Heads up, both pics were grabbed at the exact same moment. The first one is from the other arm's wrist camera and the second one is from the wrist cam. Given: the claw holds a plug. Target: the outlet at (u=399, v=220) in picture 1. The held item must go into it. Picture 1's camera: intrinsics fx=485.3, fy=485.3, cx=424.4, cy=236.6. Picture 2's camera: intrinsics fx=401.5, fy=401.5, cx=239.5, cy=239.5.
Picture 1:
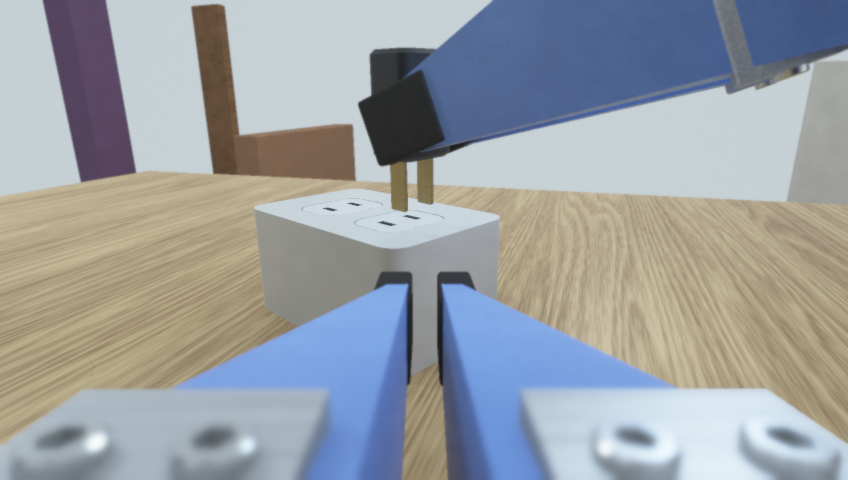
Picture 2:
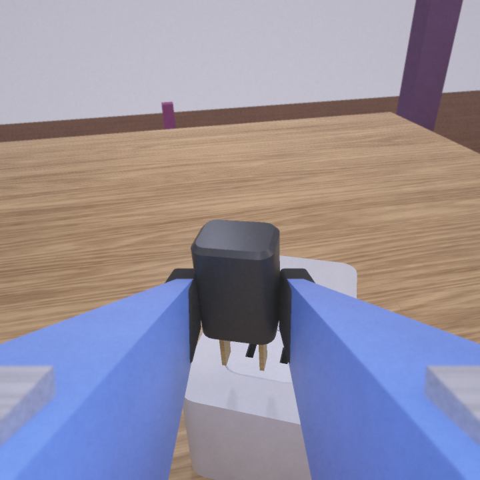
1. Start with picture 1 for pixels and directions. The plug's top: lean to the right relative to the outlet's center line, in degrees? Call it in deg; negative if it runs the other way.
0
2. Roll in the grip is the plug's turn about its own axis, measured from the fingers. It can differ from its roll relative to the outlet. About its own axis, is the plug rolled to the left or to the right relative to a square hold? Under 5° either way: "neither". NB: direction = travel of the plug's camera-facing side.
left
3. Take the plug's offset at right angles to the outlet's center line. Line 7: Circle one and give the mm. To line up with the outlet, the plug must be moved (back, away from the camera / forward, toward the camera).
Back, away from the camera, 13.1 mm
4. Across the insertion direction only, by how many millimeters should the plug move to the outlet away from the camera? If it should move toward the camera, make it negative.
+13.1 mm
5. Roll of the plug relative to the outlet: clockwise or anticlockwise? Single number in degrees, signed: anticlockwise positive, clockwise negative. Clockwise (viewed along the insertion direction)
2
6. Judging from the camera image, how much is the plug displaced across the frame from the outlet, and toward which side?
4.8 mm toward the right
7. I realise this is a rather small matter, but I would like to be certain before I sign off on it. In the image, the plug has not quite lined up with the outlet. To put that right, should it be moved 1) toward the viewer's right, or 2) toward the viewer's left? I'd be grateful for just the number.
2
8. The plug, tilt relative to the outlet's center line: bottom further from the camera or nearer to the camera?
further
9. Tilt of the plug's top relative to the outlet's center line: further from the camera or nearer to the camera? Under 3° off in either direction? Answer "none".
none
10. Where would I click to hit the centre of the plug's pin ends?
(412, 207)
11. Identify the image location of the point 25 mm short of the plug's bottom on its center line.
(411, 132)
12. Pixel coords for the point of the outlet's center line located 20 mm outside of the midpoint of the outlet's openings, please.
(398, 166)
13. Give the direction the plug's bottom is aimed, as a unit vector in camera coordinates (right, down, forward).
[0.01, 0.95, 0.31]
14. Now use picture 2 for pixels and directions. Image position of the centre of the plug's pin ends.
(244, 361)
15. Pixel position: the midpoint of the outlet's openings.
(268, 352)
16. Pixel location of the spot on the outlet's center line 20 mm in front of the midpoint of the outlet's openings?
(268, 311)
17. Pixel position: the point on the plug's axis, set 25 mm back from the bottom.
(240, 304)
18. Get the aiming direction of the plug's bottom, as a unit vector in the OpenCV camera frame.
[0.06, 0.84, 0.53]
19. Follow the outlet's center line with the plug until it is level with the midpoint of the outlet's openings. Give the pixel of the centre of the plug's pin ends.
(245, 377)
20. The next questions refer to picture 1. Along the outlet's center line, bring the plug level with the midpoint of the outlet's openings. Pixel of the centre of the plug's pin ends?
(413, 229)
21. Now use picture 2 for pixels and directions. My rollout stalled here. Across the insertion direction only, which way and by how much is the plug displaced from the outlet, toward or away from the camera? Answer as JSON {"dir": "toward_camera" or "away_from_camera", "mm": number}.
{"dir": "toward_camera", "mm": 11.3}
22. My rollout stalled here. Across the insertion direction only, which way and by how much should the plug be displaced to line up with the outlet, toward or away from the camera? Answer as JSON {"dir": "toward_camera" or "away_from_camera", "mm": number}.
{"dir": "away_from_camera", "mm": 11.3}
